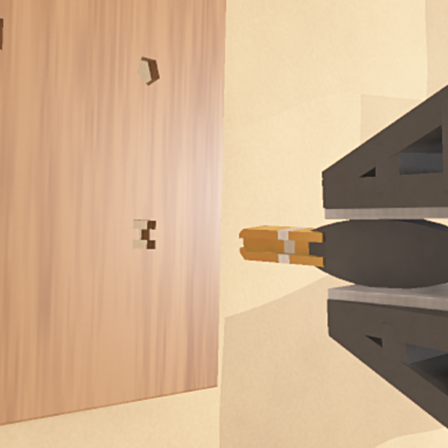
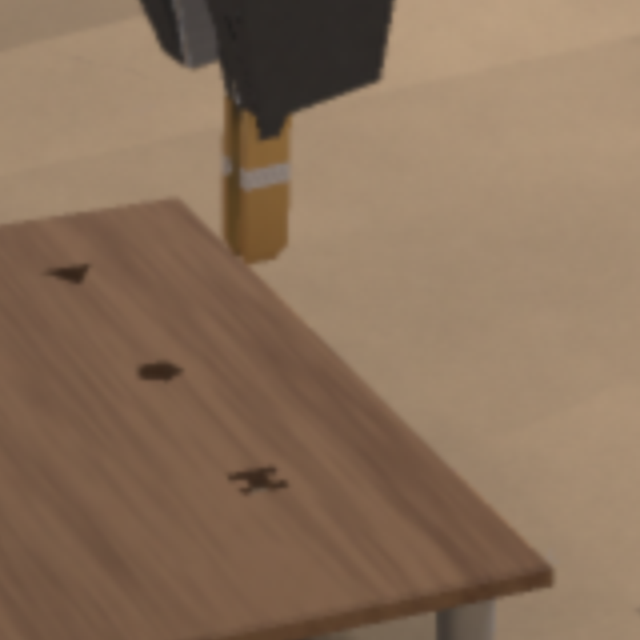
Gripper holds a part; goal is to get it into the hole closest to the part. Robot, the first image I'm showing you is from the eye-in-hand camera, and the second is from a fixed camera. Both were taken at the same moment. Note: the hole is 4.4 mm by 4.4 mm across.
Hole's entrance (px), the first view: (144, 234)
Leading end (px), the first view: (246, 241)
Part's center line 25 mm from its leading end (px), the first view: (407, 252)
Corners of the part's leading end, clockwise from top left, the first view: (238, 233), (252, 231), (253, 250), (239, 252)
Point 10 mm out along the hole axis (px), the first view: (191, 234)
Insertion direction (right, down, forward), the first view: [-0.81, 0.01, 0.58]
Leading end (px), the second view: (254, 256)
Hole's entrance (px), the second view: (258, 480)
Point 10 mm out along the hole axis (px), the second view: (258, 373)
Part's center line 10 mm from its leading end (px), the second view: (256, 147)
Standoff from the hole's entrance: 21 mm
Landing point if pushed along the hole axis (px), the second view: (253, 487)
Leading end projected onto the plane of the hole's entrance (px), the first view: (139, 241)
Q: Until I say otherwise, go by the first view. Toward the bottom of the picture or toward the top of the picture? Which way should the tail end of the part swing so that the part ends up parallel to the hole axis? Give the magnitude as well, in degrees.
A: Up, 3°
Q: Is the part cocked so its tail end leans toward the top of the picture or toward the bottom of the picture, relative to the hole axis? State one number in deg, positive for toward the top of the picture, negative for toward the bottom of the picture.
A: -3
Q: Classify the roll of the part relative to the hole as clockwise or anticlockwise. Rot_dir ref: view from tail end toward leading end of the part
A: Anticlockwise
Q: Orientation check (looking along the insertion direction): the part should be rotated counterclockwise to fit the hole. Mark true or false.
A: False
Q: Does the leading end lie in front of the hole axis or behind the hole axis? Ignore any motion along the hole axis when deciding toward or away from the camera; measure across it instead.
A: In front
